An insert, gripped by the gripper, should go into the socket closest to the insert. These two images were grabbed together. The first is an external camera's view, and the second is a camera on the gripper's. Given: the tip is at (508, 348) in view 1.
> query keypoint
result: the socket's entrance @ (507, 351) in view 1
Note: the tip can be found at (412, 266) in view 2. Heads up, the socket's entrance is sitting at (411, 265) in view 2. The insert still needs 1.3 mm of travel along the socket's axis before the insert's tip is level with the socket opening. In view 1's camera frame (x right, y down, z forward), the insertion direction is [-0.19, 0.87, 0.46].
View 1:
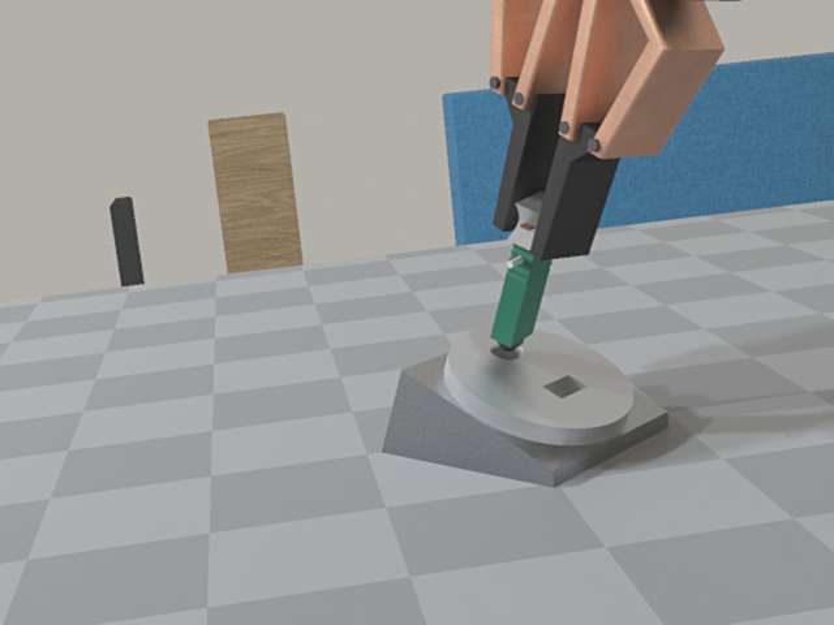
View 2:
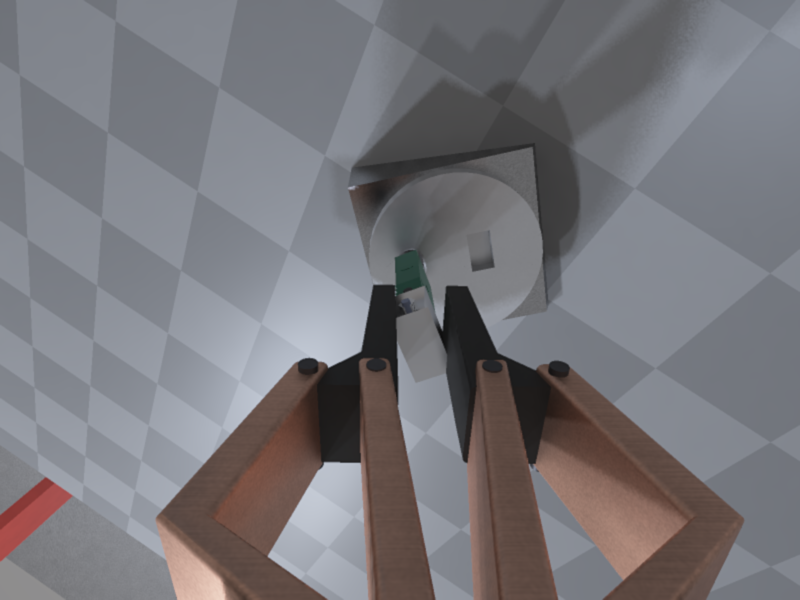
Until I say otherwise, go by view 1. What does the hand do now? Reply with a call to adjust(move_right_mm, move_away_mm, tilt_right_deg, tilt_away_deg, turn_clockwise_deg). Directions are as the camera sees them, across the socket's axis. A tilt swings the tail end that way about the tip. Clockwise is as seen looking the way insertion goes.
adjust(-0.1, 0.1, 0, 0, 9)
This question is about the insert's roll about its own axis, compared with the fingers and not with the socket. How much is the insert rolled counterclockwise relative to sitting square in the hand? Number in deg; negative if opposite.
22.4
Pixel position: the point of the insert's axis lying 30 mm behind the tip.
(526, 278)
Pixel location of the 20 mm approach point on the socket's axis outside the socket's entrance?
(519, 305)
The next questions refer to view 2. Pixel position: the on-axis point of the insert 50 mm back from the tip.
(419, 328)
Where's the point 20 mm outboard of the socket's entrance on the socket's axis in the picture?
(414, 286)
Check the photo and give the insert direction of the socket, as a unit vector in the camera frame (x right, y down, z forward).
[-0.02, -0.46, 0.89]
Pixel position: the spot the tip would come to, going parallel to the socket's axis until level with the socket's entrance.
(412, 265)
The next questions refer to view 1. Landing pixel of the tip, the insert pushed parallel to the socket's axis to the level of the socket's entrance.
(507, 351)
